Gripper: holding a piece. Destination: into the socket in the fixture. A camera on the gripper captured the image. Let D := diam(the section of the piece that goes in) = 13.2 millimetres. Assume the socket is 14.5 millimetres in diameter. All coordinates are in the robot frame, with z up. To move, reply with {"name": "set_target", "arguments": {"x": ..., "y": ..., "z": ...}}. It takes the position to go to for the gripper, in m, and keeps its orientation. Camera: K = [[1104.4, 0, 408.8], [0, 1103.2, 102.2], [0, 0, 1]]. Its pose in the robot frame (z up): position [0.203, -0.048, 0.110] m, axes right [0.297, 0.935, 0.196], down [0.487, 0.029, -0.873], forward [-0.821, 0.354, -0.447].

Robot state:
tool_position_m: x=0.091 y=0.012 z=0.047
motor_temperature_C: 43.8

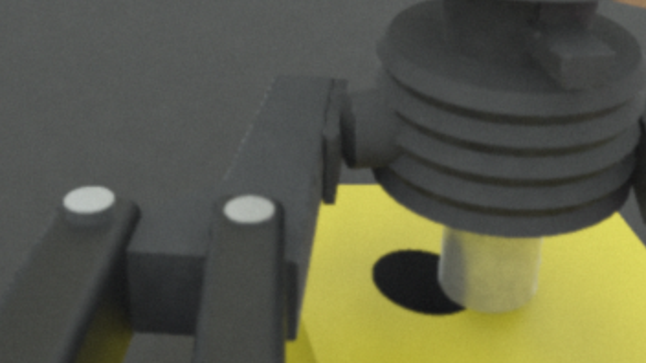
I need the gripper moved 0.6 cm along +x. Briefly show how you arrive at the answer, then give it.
Now at x=0.091 y=0.012 z=0.047
Move by x=0.006 y=0.000 z=0.000
x: 0.091 + 0.006 = 0.097
y: 0.012 + 0.000 = 0.012
z: 0.047 + 0.000 = 0.047
So: {"name": "set_target", "arguments": {"x": 0.097, "y": 0.012, "z": 0.047}}
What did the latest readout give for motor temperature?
43.8 C
